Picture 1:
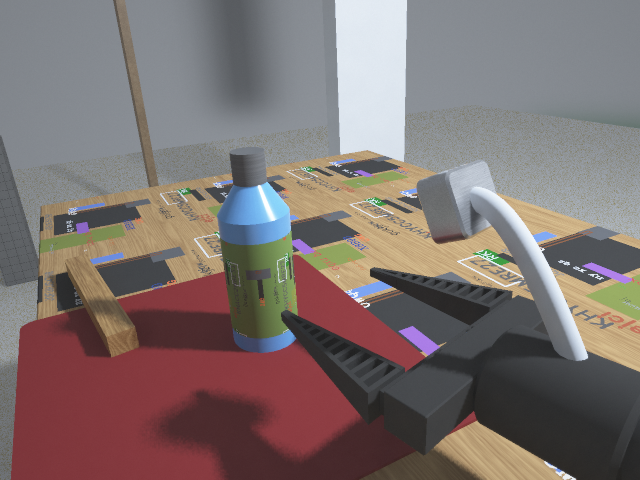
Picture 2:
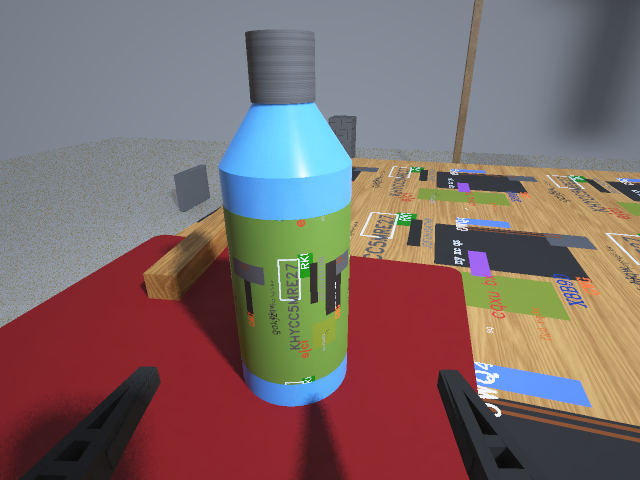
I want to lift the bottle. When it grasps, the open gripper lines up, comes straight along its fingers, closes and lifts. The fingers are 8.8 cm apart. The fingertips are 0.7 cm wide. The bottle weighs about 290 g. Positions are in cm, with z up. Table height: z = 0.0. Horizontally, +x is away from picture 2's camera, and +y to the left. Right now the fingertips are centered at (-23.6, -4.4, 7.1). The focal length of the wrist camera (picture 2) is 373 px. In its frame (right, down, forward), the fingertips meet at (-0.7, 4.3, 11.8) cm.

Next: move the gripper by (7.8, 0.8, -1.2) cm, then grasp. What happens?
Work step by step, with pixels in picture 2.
Open fingertips: (205, 281) and (375, 281)
Their height above the table: 6.0 cm
Way in: clear.
The fingers overlap it by 2.6 cm from their tips.
Width at the pads: 5.9 cm
Once gripped, the pads press on it about 5° from head-on.
Weight: about 290 g
Center of mass: (290, 257)
The pads can hold that.
Answer: It's held firmly, and lifts cleanly.
